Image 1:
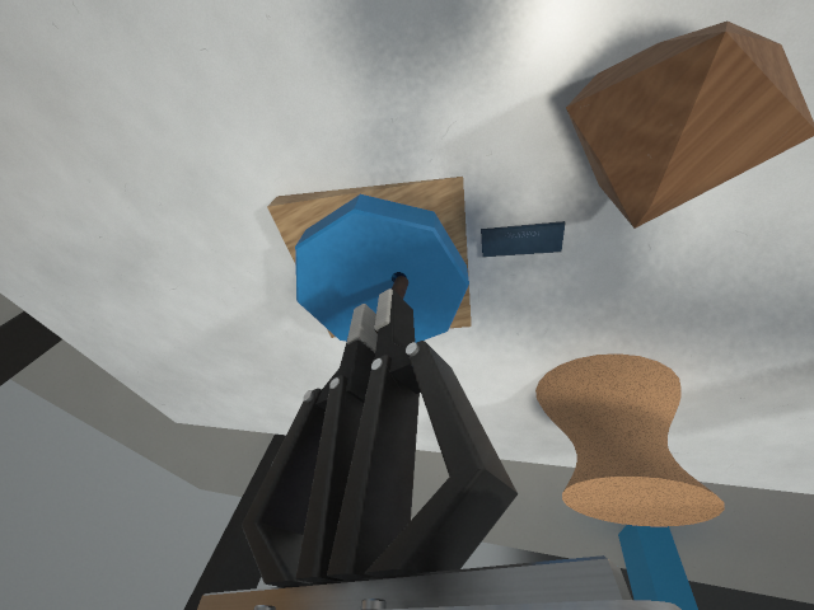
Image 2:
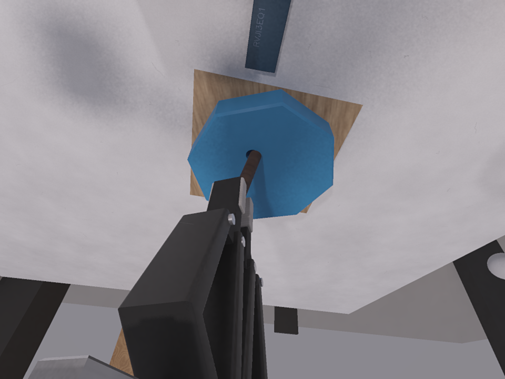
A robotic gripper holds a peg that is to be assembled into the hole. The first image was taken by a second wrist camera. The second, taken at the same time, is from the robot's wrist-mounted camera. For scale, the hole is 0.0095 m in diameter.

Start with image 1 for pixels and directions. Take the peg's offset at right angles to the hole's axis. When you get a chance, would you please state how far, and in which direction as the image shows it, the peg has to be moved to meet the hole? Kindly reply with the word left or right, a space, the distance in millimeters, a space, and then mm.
left 2 mm
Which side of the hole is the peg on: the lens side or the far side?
the far side
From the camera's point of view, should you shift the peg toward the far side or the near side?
The near side
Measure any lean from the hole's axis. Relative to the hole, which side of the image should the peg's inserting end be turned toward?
Left
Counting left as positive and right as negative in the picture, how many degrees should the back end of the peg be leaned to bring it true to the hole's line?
-6.9°
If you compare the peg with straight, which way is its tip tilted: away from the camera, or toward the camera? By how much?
Away from the camera, 10.9 degrees
